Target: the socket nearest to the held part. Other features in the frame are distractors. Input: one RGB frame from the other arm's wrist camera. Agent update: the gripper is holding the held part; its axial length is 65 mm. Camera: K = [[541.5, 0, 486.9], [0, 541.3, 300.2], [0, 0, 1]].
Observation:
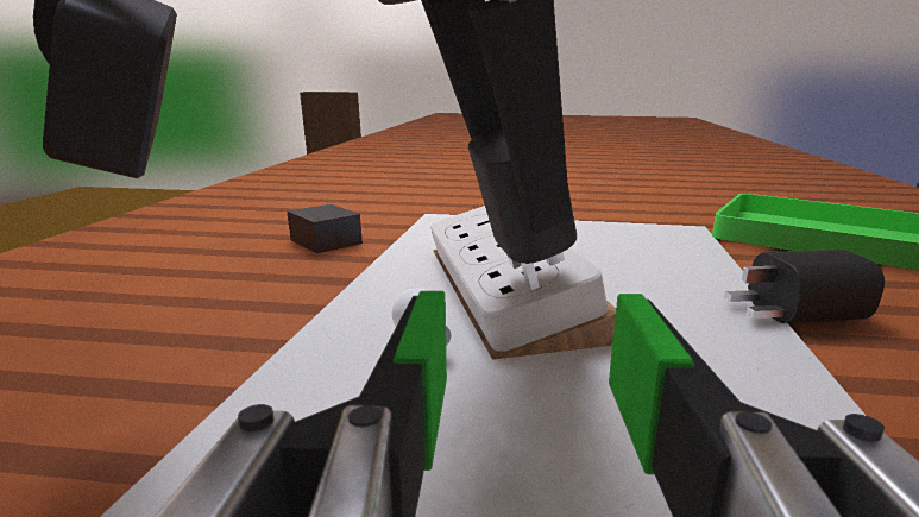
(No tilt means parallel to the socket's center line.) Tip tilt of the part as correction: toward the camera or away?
As correction, the tip should be tilted 10° toward the camera.

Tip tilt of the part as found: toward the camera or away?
As found, the tip is tilted 10° away from the camera.

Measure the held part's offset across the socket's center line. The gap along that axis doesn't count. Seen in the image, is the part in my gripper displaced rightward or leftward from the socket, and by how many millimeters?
Rightward, 12.4 mm

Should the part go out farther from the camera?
Yes
